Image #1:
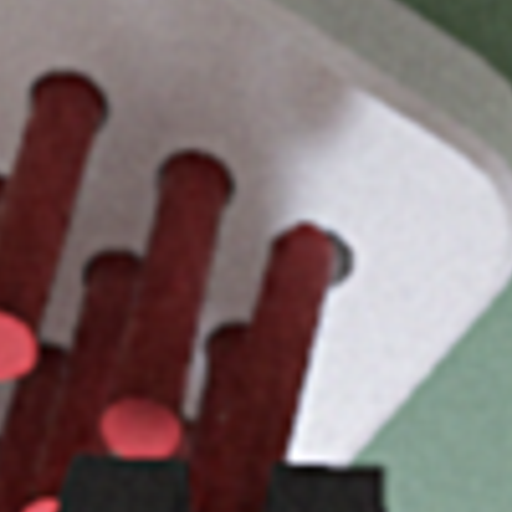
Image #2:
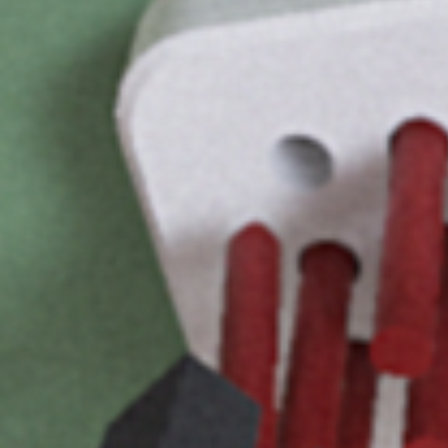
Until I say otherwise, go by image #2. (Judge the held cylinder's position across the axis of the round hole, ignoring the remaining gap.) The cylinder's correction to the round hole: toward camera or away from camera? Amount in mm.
Toward camera, 5 mm.
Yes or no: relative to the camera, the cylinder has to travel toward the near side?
Yes
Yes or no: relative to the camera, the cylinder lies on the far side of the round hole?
Yes
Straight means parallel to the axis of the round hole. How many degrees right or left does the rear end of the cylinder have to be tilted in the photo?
4° left.
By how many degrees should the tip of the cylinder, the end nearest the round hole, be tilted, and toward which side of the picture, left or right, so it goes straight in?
4° to the right
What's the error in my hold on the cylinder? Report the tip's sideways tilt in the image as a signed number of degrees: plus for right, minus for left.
-4°
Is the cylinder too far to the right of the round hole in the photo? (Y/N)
N
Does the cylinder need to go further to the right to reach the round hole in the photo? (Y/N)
Y
